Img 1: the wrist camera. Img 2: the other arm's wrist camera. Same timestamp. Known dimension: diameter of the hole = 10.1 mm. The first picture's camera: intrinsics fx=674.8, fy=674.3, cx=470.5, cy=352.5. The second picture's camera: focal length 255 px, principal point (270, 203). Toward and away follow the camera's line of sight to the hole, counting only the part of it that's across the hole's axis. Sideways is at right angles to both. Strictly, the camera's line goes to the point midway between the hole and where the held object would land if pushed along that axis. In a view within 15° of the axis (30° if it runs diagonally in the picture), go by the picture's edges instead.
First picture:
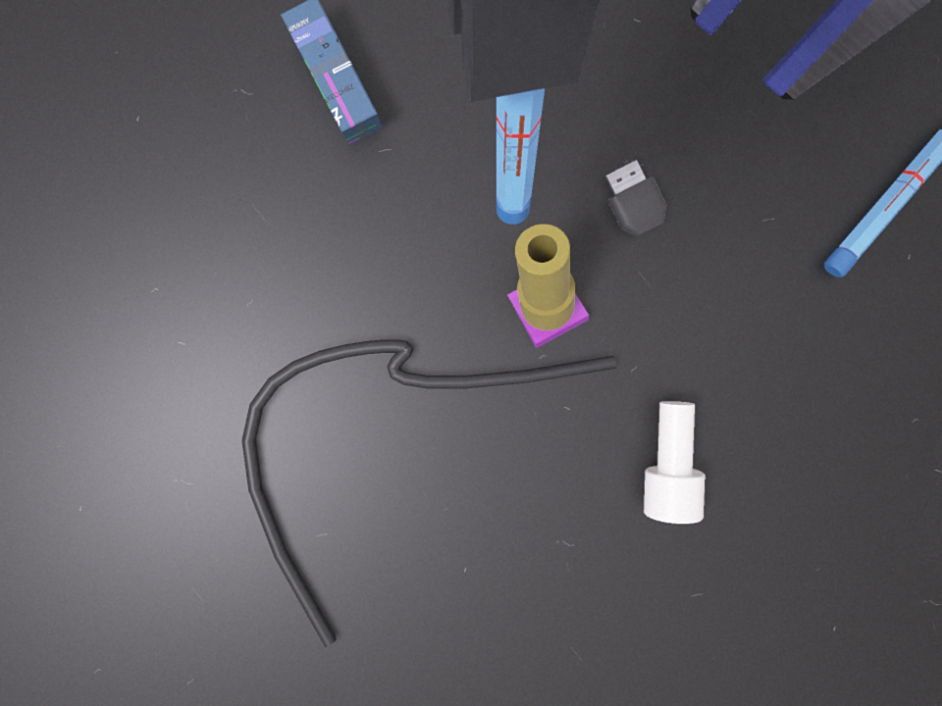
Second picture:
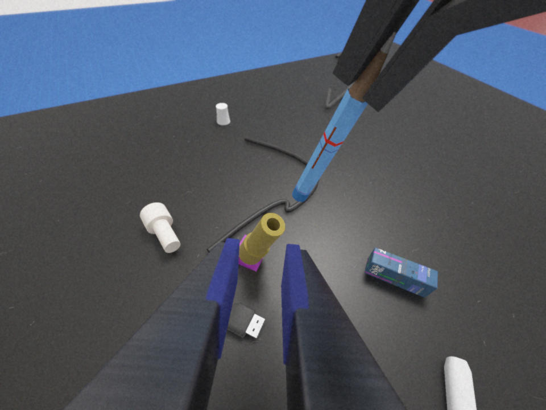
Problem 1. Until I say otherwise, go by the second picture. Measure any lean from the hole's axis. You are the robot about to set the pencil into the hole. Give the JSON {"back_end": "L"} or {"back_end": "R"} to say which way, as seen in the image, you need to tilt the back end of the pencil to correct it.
{"back_end": "R"}
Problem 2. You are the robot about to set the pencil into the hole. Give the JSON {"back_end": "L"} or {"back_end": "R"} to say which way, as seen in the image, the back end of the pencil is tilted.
{"back_end": "L"}
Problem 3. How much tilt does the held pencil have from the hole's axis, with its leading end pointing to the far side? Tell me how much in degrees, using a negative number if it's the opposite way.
+4
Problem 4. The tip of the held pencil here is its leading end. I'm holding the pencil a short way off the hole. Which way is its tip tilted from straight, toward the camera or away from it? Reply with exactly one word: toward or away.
away
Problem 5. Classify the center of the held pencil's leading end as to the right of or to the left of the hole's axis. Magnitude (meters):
right, 0.0013 m
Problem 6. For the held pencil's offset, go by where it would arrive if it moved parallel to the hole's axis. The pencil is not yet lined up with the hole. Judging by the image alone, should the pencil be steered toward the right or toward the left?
Toward the left
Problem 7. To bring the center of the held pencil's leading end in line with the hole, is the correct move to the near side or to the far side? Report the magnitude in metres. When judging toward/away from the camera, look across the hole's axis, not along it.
near side, 0.0074 m
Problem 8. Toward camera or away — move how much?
7.4 mm toward the camera.
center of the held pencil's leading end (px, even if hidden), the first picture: (512, 209)
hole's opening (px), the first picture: (542, 248)
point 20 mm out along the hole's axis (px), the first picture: (540, 222)
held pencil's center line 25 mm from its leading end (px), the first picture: (515, 171)
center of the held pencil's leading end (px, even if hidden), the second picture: (299, 196)
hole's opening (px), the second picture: (273, 224)
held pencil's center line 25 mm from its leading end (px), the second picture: (313, 171)
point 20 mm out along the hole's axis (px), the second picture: (284, 210)
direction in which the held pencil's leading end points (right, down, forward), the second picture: [-0.22, 0.51, 0.83]
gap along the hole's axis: 0.0317 m
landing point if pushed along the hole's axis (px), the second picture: (280, 218)
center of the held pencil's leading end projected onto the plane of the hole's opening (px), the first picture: (520, 252)
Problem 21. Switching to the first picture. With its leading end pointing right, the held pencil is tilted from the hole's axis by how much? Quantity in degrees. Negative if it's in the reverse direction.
-5
